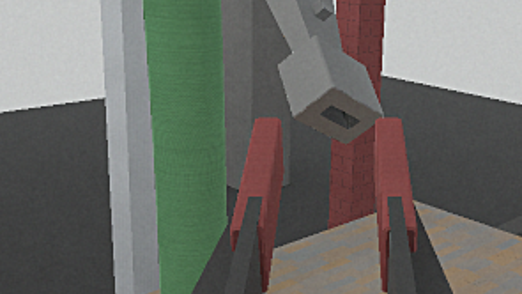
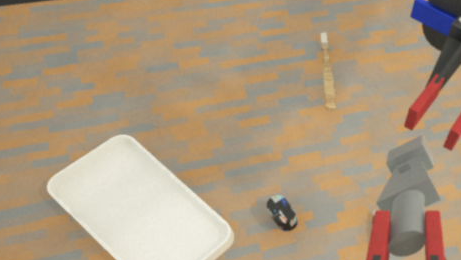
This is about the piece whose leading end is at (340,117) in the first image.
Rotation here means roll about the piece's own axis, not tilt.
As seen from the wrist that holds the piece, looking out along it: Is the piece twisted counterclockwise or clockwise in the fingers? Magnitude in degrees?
26.7° counterclockwise
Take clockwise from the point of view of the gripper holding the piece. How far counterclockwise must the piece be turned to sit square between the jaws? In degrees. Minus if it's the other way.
-26.7
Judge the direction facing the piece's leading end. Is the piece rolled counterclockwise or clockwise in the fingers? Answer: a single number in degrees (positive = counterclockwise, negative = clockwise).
-26.7
